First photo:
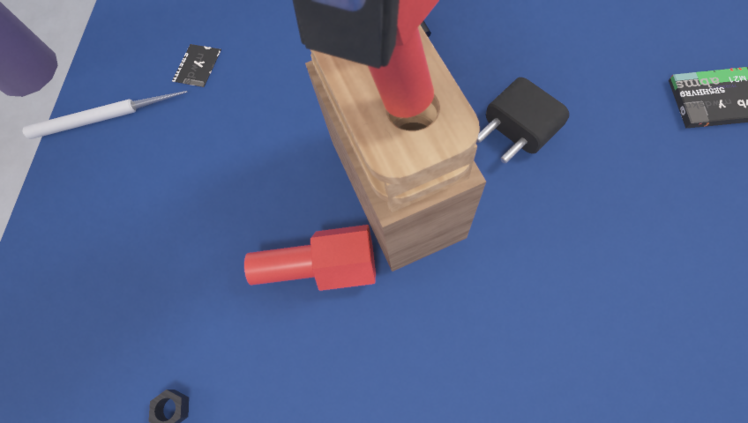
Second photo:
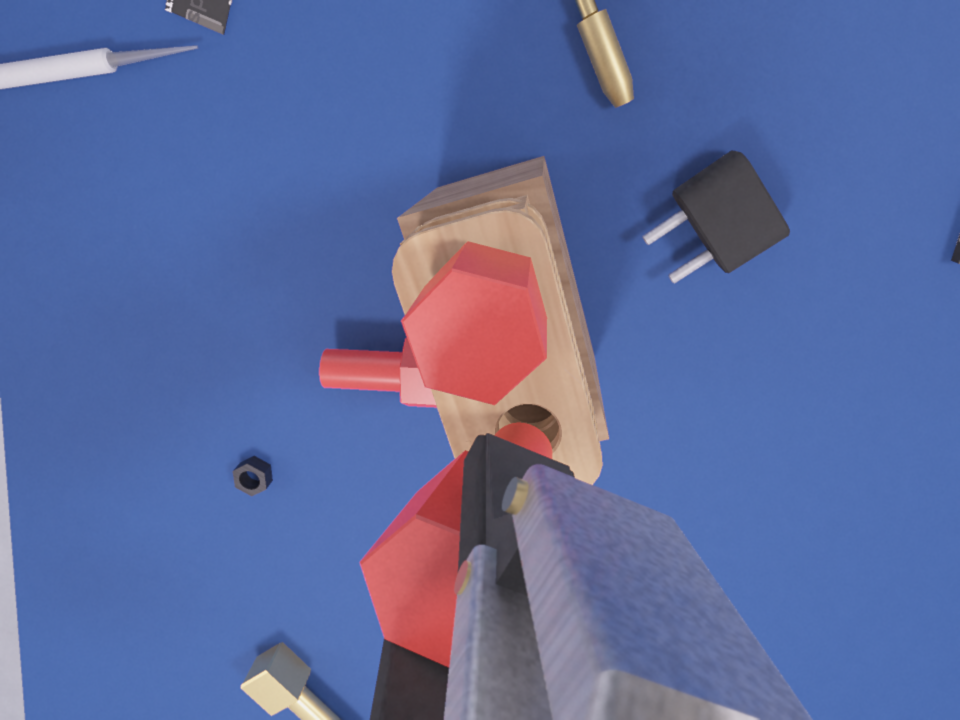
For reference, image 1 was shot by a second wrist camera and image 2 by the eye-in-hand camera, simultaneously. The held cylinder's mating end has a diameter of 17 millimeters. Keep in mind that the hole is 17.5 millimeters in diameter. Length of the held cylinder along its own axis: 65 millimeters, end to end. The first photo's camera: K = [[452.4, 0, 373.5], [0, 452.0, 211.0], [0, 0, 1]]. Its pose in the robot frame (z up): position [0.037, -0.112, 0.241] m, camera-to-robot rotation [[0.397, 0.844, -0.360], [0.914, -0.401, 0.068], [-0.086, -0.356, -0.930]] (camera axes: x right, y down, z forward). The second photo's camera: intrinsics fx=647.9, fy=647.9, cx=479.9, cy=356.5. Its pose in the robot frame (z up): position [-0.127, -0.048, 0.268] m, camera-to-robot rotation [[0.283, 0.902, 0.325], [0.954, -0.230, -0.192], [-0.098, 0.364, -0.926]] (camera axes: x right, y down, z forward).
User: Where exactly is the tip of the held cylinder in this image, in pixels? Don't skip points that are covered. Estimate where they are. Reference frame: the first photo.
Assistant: [408, 96]
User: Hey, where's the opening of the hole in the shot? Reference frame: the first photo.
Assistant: [412, 108]
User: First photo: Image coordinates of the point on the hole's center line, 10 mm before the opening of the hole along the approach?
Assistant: [412, 90]
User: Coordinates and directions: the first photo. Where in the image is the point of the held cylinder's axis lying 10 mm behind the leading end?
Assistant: [401, 75]
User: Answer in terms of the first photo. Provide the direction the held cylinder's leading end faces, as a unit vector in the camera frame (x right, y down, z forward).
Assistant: [0.28, 0.41, 0.87]
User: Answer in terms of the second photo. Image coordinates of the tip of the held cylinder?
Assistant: [521, 452]
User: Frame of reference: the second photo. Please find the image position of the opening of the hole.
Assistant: [528, 433]
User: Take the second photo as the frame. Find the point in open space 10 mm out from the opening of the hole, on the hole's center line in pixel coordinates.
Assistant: [527, 450]
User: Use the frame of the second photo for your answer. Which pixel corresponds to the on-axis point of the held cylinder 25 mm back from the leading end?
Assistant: [497, 494]
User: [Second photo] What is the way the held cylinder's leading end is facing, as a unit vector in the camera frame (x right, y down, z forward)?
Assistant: [0.28, -0.26, 0.92]
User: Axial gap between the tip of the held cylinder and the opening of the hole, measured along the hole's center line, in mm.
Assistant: 8.9 mm
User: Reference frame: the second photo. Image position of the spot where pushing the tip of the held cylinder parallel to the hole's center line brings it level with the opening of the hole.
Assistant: [522, 436]
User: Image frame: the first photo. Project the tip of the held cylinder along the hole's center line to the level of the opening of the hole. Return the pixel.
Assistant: [408, 111]
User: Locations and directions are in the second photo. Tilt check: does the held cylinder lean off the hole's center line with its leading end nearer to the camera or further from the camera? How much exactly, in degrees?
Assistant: 5 degrees further
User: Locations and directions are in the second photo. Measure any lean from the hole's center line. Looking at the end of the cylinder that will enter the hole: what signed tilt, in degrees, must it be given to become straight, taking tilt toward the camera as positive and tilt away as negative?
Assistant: 5°
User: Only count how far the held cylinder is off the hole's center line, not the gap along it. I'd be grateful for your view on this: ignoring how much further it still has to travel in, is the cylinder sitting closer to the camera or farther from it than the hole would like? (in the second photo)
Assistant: farther
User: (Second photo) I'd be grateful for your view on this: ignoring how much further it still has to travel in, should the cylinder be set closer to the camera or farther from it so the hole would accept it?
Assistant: closer
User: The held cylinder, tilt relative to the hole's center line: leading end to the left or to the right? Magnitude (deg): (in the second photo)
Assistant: 11 degrees right
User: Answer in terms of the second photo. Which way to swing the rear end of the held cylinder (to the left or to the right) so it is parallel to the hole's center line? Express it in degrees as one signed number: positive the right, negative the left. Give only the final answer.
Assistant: 11
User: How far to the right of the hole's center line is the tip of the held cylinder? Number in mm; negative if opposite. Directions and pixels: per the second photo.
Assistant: -1.5
